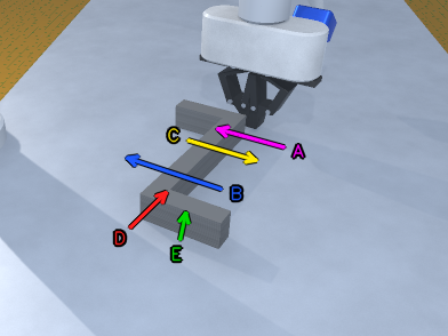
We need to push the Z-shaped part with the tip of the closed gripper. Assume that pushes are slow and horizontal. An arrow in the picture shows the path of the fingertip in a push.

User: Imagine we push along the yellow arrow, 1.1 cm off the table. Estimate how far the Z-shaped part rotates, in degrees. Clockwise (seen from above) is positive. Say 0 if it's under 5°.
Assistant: 34

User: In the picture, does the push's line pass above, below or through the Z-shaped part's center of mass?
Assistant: Above it

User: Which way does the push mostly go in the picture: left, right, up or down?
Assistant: right

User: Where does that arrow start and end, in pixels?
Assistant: From [188, 140] to [255, 160]
